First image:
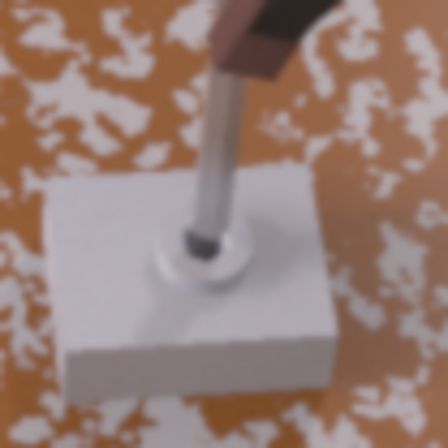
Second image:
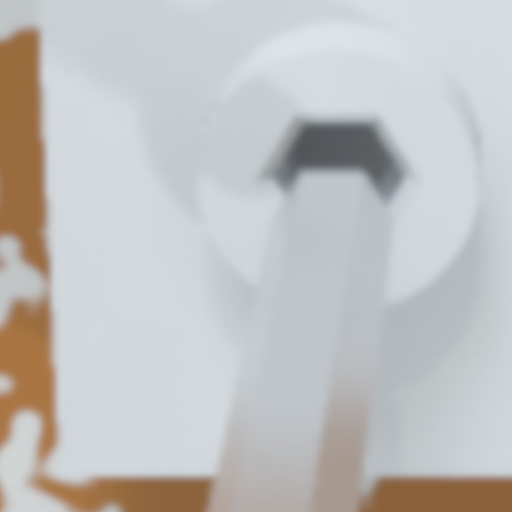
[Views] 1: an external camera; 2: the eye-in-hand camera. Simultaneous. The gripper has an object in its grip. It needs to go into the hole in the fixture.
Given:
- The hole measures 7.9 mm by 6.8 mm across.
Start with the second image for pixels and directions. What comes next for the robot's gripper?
It's lined up and straight, so push it straight in.
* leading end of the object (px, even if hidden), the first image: [209, 225]
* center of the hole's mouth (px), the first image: [205, 240]
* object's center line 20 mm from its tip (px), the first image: [217, 155]
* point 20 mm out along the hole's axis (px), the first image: [213, 171]
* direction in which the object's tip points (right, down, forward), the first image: [-0.05, 0.72, 0.69]
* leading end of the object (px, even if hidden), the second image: [333, 217]
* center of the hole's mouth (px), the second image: [337, 182]
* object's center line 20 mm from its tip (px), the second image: [307, 365]
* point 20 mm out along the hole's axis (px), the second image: [314, 323]
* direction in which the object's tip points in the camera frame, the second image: [0.00, -0.28, 0.96]
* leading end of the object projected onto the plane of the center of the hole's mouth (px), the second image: [338, 188]
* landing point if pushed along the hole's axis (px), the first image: [207, 240]

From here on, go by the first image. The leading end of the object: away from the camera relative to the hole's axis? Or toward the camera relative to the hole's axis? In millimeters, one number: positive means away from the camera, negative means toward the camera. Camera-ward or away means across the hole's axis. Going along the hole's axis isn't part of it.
0
